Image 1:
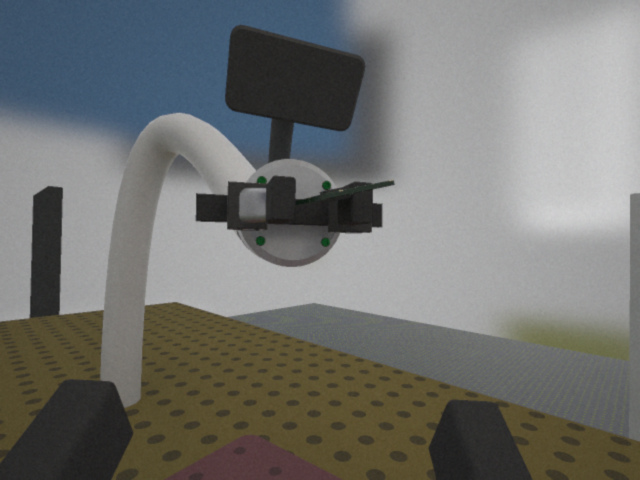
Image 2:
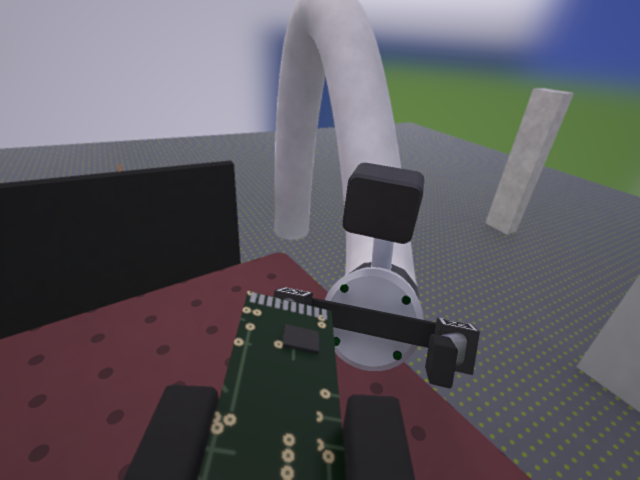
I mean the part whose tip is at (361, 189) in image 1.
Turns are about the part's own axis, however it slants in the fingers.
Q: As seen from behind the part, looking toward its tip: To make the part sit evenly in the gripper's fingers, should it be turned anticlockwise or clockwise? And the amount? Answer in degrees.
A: Anticlockwise, 14°

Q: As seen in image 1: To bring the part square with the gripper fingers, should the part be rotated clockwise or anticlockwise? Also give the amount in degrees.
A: Clockwise, 14°

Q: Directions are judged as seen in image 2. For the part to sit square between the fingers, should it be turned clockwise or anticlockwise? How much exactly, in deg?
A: Anticlockwise, 14°
